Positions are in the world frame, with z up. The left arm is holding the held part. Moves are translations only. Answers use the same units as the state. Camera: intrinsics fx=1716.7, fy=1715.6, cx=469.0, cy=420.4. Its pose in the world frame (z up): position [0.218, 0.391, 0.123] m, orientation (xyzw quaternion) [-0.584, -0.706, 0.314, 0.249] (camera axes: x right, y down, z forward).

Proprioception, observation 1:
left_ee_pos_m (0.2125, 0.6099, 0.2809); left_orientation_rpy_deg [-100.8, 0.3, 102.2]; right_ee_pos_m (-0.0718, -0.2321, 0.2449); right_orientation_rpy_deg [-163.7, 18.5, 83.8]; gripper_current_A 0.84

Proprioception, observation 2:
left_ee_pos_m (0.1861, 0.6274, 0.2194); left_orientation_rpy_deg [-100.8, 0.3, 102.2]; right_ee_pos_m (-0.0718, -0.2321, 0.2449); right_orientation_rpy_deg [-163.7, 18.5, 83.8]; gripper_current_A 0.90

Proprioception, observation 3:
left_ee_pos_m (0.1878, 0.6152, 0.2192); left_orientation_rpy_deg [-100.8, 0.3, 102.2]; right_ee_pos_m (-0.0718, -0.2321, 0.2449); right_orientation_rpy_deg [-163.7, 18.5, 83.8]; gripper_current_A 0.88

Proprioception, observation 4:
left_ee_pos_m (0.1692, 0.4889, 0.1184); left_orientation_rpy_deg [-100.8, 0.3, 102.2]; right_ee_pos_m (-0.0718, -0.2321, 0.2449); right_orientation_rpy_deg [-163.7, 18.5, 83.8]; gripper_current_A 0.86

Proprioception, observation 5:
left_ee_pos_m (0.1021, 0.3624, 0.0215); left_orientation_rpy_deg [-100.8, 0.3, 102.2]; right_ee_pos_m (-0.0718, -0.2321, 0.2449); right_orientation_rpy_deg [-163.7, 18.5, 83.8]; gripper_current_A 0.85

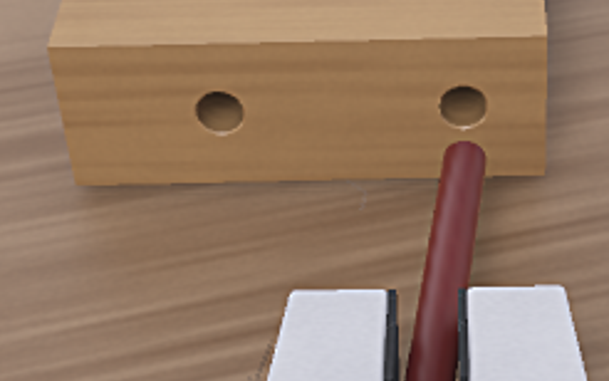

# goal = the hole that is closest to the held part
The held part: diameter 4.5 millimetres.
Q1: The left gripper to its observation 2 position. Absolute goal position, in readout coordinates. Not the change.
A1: (0.1861, 0.6274, 0.2194)

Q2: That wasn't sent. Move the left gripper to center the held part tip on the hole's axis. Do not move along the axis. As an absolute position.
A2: (0.1021, 0.3624, 0.0216)
